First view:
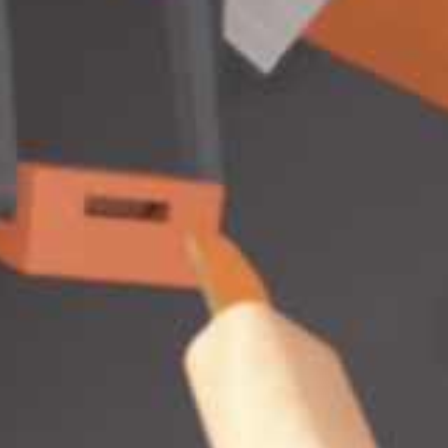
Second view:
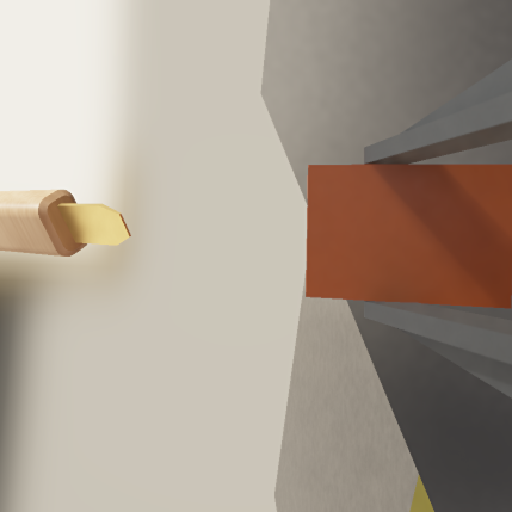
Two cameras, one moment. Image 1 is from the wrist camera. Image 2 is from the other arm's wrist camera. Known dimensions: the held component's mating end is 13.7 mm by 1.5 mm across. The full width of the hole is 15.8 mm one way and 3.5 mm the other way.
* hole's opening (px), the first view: (127, 209)
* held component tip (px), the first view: (213, 233)
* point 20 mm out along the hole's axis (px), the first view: (155, 216)
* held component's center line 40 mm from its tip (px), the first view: (276, 399)
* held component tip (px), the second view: (125, 225)
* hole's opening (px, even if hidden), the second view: (310, 230)
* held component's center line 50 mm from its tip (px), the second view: (37, 222)
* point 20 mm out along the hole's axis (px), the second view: (239, 228)
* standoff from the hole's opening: 54.6 mm
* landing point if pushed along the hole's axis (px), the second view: (310, 230)
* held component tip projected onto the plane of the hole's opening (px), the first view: (127, 210)
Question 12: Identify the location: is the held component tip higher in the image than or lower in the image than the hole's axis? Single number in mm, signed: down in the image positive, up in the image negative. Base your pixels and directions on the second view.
0.0
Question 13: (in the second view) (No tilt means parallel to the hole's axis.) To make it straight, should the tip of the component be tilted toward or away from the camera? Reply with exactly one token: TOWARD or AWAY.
AWAY
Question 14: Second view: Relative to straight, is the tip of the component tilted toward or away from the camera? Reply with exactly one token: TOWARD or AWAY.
TOWARD
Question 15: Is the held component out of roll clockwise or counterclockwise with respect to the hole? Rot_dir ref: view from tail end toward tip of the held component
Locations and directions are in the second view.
clockwise
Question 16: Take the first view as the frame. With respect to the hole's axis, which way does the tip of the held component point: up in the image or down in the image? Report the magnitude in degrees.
up, 27 deg
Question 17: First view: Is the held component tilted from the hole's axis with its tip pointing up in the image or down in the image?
up
